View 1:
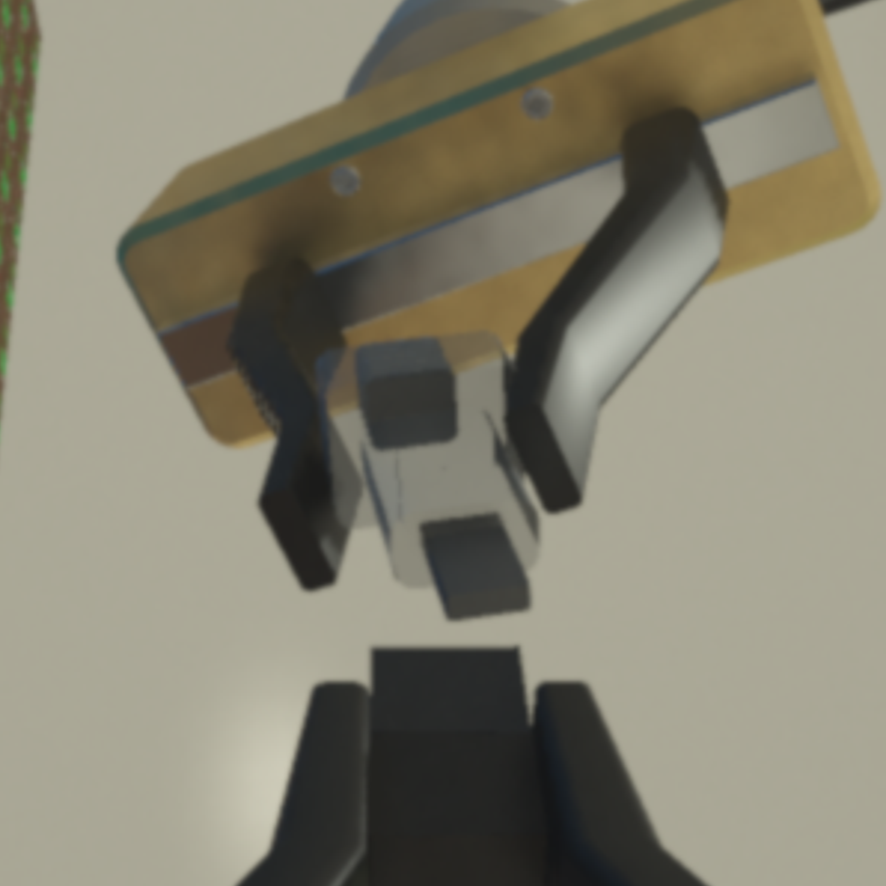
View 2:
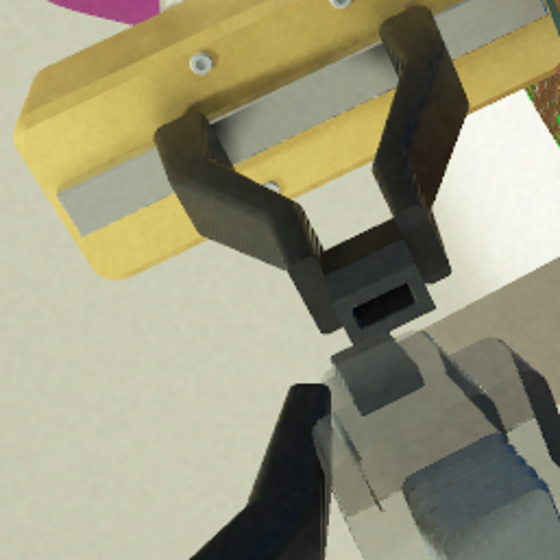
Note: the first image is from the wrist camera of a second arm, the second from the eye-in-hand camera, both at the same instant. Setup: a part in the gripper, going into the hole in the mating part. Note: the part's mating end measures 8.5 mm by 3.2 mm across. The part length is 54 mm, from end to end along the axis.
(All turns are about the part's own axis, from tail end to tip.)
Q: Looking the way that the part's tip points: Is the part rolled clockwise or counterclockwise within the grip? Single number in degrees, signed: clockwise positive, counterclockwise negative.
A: -22
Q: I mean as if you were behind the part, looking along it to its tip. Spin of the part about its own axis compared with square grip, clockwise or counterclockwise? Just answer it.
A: counterclockwise
